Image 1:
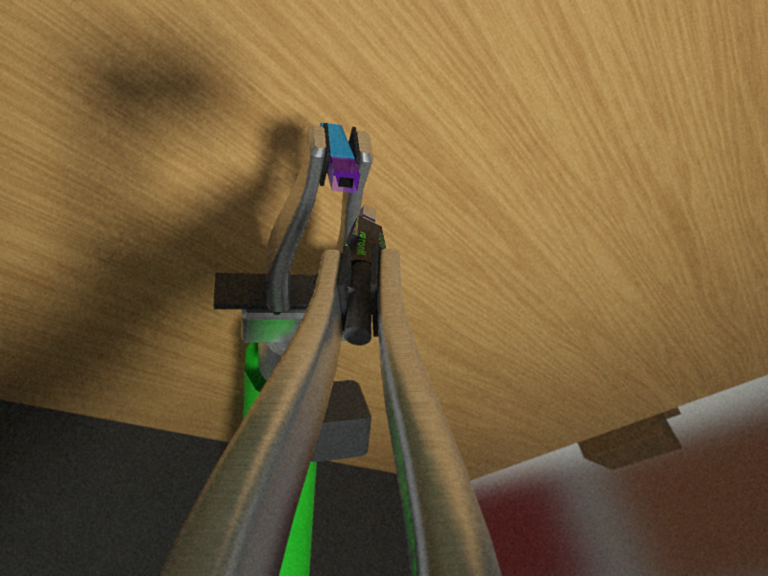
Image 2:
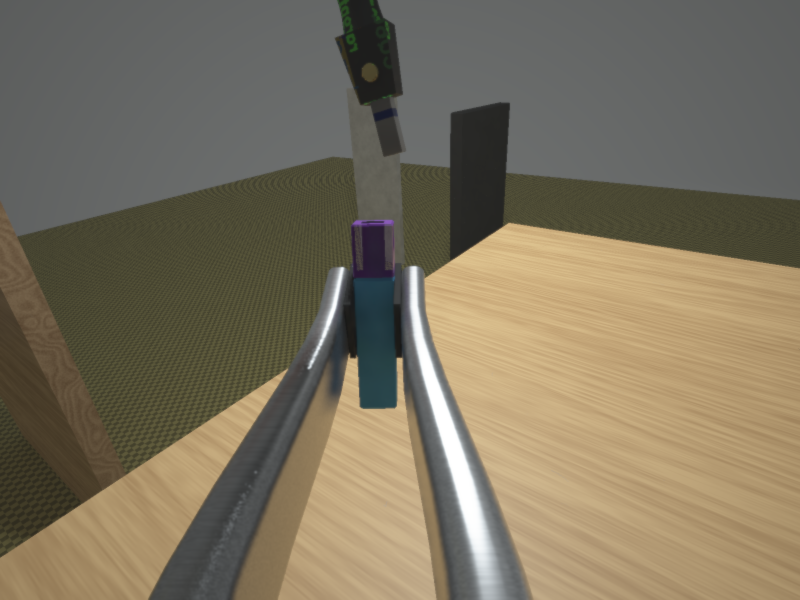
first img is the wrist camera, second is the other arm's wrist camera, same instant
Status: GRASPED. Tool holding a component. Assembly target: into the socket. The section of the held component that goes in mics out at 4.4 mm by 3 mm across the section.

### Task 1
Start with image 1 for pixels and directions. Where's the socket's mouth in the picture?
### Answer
(346, 182)

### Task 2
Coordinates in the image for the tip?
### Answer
(368, 209)

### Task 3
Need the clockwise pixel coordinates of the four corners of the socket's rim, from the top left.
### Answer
(339, 177), (353, 178), (352, 187), (338, 186)

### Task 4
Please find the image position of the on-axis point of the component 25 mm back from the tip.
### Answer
(364, 250)

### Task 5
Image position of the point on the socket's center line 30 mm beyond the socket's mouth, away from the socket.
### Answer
(360, 228)

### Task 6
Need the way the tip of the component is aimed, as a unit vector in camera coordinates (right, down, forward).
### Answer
[0.01, -0.62, 0.79]

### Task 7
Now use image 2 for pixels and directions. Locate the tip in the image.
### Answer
(395, 154)

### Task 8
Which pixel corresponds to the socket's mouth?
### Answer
(372, 222)

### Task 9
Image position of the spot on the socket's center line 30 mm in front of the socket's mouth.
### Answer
(367, 80)

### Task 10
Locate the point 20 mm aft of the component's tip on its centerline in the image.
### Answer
(370, 55)

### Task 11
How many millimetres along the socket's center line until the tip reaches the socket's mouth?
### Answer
14.9 mm

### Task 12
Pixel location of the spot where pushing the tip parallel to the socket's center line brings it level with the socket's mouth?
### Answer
(396, 222)

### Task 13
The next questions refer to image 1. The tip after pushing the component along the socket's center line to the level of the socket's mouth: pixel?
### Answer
(360, 188)

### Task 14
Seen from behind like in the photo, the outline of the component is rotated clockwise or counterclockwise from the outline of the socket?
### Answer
clockwise

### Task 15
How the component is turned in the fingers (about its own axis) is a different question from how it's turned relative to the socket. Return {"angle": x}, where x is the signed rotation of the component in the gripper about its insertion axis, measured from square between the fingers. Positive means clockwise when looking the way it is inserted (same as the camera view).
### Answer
{"angle": 30}

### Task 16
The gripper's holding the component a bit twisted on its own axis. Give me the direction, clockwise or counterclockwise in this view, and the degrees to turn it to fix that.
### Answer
Counterclockwise, 30°

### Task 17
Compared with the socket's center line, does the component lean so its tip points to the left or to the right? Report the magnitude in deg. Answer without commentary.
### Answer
12° right

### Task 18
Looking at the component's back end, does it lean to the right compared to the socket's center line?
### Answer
no

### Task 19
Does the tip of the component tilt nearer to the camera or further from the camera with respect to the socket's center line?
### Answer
further

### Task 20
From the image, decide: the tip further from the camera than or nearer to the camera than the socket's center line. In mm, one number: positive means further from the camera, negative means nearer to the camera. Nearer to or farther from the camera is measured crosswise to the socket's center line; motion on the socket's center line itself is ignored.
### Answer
4.1

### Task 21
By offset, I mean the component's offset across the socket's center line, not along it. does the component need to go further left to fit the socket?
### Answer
yes
